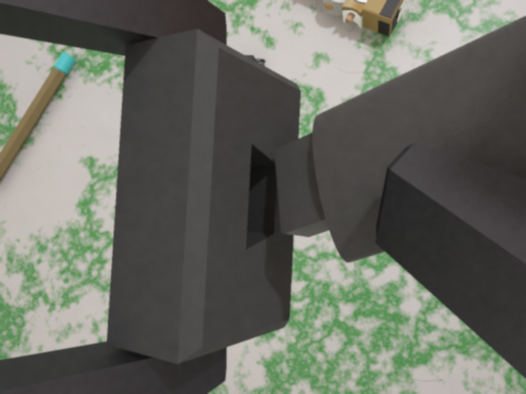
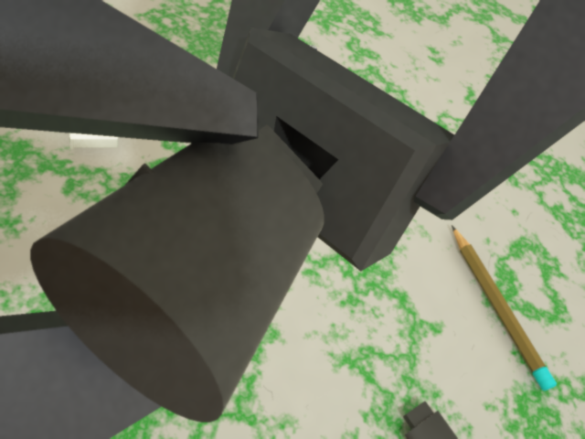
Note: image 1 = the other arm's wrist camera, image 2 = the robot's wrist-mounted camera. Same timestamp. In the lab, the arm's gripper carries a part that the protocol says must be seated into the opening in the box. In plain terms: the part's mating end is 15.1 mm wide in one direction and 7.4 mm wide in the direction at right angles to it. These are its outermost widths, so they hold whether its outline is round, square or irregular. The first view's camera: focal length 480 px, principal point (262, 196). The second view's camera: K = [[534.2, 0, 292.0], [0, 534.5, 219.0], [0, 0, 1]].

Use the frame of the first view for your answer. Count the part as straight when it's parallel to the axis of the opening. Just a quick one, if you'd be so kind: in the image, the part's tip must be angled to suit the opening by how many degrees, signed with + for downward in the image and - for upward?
-21°
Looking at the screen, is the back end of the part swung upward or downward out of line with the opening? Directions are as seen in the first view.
upward
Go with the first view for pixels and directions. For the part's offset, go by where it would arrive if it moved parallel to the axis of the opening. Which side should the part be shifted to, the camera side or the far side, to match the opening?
The camera side, 2.0 mm.
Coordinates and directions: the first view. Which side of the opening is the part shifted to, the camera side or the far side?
The far side, 2.0 mm.
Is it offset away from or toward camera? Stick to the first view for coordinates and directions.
Away
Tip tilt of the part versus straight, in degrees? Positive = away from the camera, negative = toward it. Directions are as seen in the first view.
-2°
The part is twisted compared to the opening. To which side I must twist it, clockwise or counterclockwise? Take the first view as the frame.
Counterclockwise
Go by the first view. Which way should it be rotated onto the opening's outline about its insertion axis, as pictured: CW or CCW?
CCW
